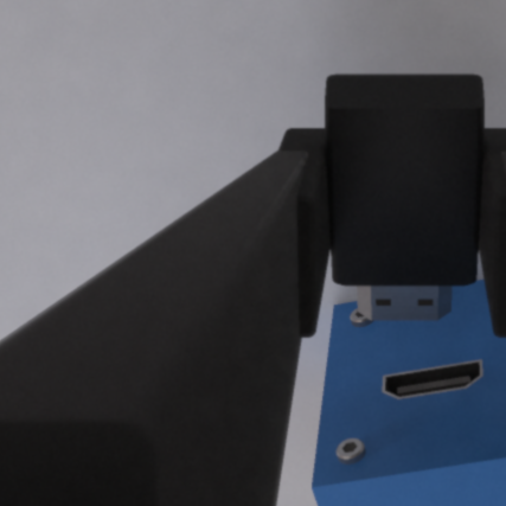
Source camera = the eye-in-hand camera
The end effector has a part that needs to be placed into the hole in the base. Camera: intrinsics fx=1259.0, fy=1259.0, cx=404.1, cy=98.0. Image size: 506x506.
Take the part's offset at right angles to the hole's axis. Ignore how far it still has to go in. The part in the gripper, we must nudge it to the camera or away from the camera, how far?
To the camera, 3.3 mm.
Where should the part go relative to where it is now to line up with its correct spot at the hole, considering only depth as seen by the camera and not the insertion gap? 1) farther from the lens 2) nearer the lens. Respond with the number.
2
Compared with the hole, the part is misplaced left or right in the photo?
Left
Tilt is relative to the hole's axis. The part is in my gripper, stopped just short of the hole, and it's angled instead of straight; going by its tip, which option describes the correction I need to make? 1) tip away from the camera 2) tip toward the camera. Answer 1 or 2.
2
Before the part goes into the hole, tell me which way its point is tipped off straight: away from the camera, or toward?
Away
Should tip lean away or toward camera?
toward
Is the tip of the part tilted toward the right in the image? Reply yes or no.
no
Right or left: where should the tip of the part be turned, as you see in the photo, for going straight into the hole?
right
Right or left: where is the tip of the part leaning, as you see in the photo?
left
